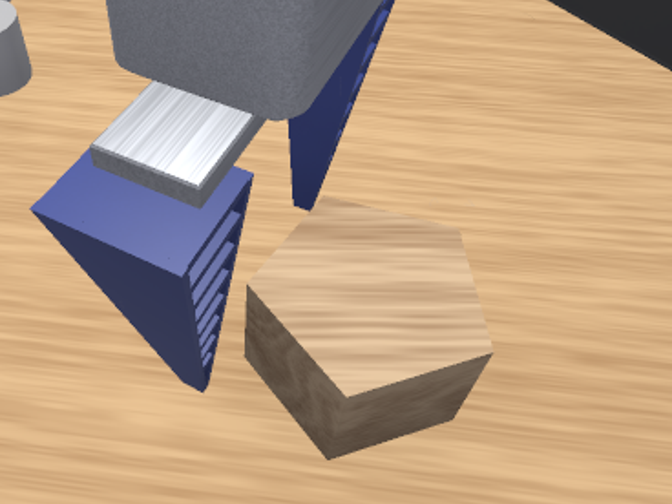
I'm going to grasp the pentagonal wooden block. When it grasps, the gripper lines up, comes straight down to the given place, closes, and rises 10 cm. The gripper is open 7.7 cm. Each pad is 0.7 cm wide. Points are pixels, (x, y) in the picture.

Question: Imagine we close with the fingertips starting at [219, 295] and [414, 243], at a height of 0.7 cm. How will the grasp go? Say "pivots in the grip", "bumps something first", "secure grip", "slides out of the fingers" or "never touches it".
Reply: slides out of the fingers
